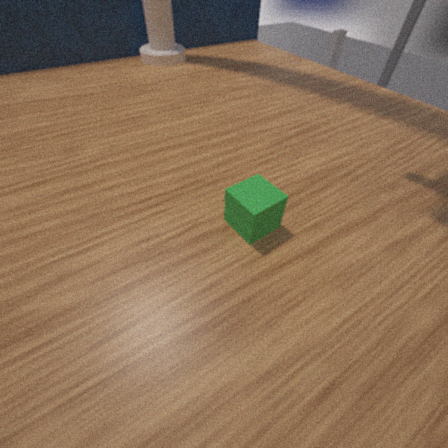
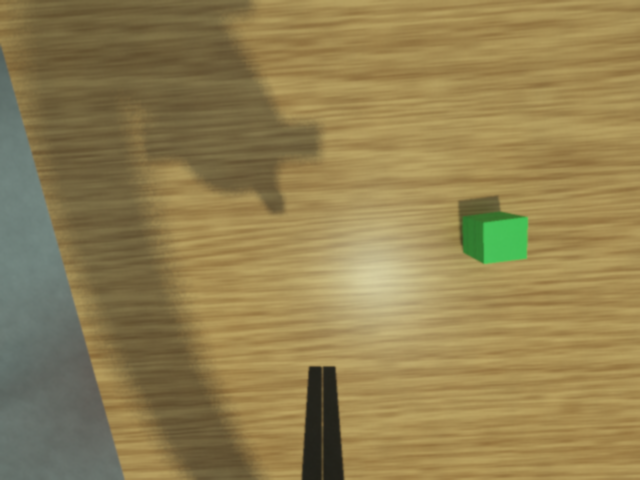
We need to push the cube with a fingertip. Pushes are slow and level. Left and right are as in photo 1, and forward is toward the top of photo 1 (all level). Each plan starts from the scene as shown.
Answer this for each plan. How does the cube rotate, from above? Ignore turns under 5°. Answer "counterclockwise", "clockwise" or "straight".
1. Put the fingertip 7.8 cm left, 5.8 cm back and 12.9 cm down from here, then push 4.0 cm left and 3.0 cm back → counterclockwise
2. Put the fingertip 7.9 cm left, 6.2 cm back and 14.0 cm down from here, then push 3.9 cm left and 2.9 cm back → counterclockwise
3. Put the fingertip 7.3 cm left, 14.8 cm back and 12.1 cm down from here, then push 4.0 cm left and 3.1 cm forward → clockwise
